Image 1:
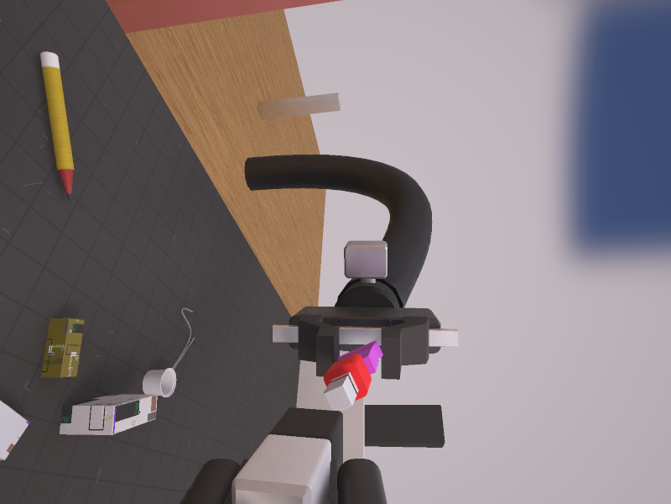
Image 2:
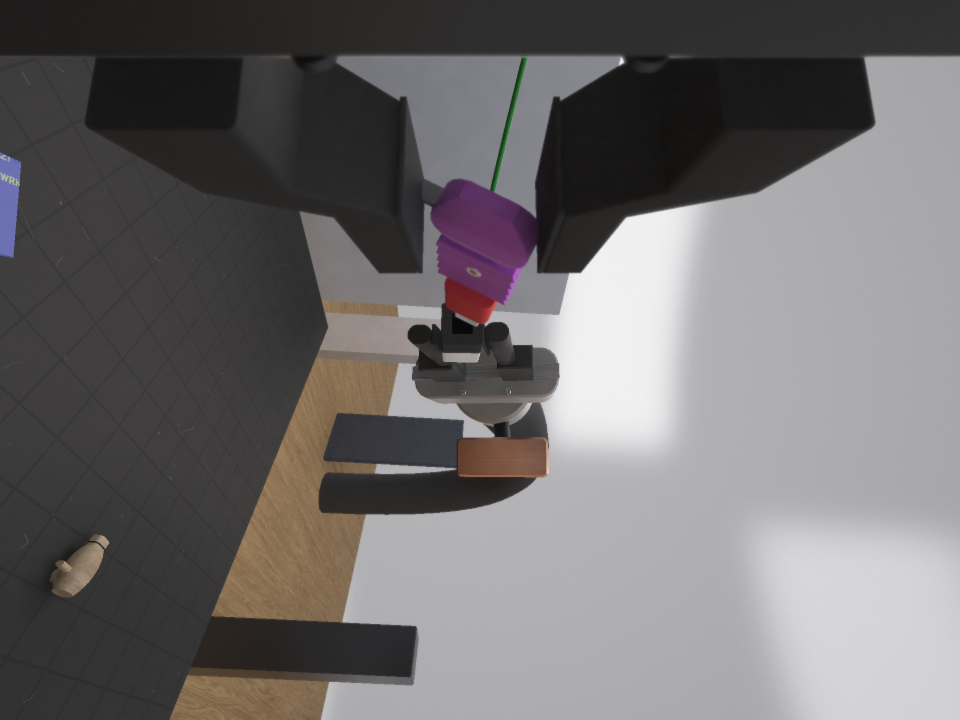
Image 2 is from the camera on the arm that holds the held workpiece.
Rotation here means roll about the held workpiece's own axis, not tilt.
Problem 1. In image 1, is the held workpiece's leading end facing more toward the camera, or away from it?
toward
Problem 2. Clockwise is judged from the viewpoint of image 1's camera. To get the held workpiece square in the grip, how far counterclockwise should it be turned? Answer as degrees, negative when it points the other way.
-26
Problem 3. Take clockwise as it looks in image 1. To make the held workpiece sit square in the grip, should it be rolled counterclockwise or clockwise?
clockwise
